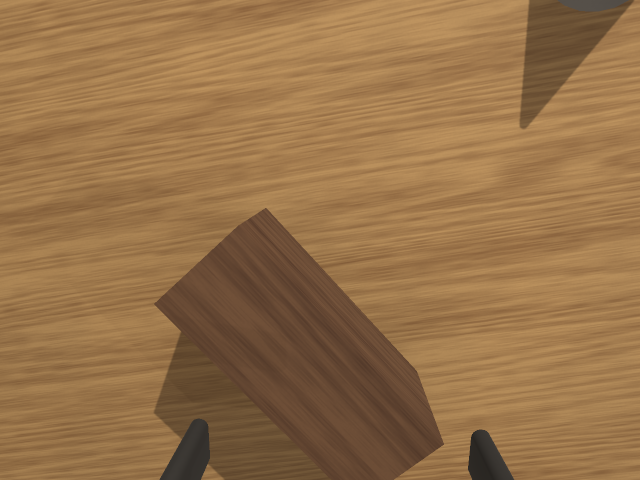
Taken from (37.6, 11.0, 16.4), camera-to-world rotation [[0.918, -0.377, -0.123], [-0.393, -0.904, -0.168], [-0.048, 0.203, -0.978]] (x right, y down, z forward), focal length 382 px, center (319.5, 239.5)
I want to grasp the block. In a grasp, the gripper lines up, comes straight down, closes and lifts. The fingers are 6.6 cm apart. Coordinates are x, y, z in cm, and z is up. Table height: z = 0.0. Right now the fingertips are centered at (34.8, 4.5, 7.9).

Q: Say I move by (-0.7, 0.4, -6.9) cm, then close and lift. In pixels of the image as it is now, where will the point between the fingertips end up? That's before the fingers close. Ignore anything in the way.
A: (319, 324)

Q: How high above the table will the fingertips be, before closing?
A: 0.9 cm

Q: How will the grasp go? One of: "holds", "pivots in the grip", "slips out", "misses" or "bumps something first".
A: bumps something first

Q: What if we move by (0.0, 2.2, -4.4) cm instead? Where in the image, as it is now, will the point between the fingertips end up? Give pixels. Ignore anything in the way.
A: (314, 305)

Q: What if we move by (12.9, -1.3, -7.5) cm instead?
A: (638, 241)

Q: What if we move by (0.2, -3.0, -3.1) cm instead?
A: (376, 447)

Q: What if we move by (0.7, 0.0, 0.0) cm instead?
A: (363, 435)

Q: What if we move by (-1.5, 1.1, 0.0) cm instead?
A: (266, 427)
